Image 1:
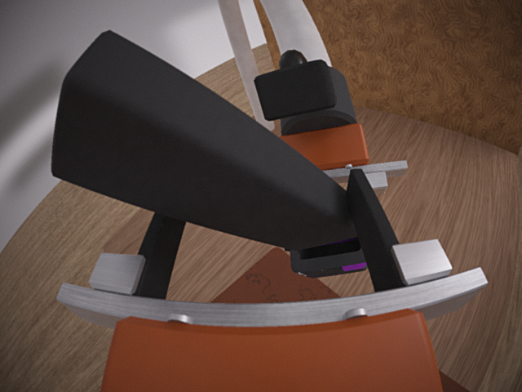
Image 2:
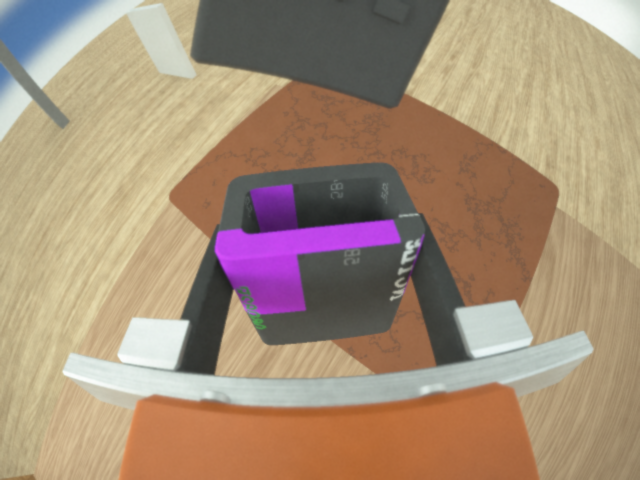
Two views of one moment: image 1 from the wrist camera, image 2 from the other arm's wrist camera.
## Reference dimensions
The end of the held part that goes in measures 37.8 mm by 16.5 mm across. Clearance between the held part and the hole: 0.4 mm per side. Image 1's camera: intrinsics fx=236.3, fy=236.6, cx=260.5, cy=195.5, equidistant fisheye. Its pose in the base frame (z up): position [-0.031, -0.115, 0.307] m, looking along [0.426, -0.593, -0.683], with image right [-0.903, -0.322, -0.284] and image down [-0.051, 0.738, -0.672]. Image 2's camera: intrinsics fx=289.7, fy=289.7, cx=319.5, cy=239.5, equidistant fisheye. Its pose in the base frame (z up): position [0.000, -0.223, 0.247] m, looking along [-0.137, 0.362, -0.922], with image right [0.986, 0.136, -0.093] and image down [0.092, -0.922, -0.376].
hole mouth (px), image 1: (327, 241)
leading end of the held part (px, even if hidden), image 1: (325, 227)
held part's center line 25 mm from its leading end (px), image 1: (294, 213)
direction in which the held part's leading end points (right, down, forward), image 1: [0.68, 0.31, 0.67]
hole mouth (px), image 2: (318, 202)
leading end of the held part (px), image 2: (296, 70)
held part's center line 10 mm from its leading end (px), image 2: (313, 22)
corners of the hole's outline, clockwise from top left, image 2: (246, 189), (384, 176), (403, 219), (240, 235)
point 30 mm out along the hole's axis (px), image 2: (312, 85)
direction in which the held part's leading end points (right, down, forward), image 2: [-0.31, 0.65, 0.70]
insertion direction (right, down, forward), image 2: [0.04, 0.67, 0.74]
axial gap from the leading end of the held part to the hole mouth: 33.1 mm
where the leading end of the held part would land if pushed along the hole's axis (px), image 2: (308, 202)
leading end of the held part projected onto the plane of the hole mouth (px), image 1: (332, 241)
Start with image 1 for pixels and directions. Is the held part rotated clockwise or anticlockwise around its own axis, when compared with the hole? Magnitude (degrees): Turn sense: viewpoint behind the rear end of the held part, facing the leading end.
1° clockwise
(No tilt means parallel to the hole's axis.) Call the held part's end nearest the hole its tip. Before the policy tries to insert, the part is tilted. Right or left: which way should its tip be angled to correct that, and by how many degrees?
Left, 20 degrees
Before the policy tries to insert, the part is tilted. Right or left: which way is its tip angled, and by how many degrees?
Right, 20 degrees
